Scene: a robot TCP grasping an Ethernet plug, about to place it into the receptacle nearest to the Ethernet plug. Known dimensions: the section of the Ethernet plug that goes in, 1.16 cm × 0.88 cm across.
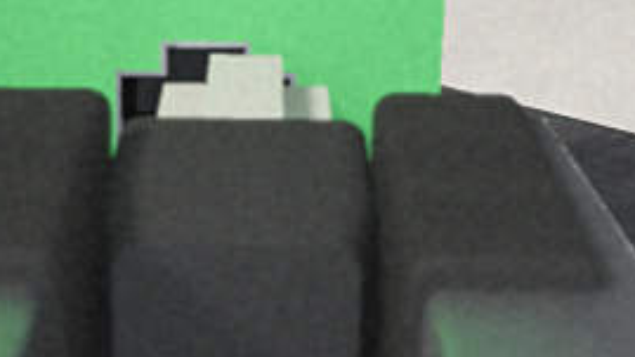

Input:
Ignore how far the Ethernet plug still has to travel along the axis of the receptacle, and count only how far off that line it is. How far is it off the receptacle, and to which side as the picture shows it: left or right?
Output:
2.9 mm to the right

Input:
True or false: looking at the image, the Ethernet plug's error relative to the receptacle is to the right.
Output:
True

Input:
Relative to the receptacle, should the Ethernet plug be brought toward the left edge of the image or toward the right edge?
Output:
It should be brought toward the left edge.
